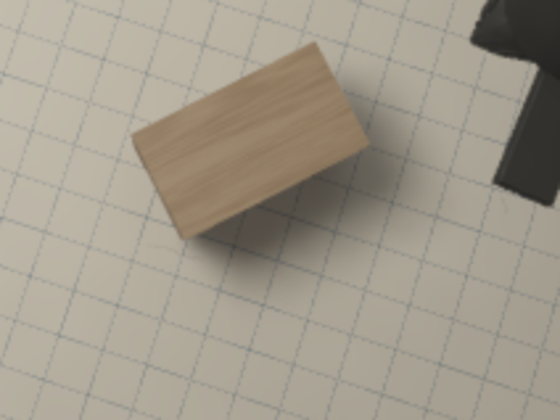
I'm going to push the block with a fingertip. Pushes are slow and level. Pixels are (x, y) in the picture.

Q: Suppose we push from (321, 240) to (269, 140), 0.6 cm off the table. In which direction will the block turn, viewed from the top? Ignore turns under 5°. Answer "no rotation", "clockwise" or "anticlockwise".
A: anticlockwise
